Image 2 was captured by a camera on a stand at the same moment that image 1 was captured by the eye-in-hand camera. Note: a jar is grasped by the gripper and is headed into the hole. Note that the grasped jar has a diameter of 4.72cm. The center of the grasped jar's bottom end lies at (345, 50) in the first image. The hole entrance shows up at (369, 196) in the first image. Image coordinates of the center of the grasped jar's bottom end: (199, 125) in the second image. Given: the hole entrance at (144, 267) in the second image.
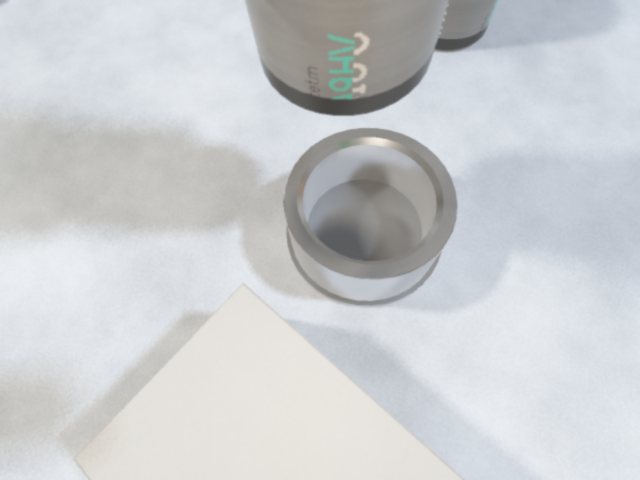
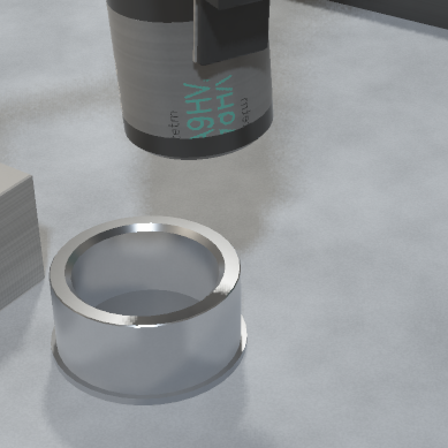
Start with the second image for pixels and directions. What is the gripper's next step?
Tilt the jar's rear end 4° to the right, pivoting on its leading end. Shift the jar 20 mm to the left and 10 mm toward the viewer. Then slide it straight in.

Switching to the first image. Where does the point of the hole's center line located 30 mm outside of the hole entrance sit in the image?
(378, 145)

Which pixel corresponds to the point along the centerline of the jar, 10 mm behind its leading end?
(345, 18)

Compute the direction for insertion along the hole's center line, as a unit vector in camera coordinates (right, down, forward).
[0.04, 0.40, 0.92]

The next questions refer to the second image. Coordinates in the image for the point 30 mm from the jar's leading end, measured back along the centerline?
(190, 37)

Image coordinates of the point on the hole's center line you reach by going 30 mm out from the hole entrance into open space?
(140, 190)

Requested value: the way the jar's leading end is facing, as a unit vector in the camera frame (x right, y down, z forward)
[0.09, 0.80, 0.59]

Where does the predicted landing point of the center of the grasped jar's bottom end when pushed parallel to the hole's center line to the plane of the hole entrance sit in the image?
(202, 247)

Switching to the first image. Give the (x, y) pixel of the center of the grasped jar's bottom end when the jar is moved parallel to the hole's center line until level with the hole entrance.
(341, 151)
